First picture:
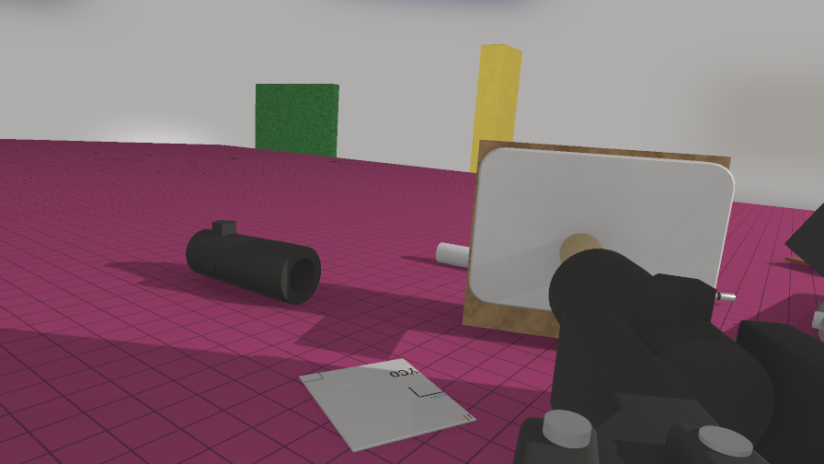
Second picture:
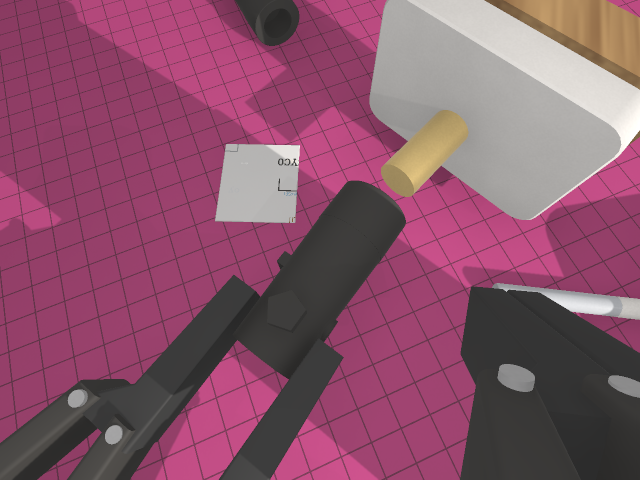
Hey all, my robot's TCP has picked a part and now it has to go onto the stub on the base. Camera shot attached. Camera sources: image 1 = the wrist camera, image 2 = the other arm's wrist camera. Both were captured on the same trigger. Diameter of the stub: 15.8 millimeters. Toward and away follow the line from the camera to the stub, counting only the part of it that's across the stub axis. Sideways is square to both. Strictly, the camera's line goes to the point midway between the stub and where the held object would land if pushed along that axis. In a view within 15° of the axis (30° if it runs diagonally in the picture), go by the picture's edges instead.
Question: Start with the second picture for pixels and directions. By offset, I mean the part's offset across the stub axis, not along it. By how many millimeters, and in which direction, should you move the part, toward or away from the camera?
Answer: 2.4 mm toward the camera
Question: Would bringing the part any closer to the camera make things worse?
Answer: No
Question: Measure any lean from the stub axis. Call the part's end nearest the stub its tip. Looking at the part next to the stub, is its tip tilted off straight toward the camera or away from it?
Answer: Its tip is tilted off away from the camera.
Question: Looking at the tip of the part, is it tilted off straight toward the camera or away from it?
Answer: Away
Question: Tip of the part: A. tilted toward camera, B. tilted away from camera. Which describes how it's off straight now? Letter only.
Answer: B
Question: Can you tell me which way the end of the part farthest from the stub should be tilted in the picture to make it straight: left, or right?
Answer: Left
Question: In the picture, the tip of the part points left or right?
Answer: left
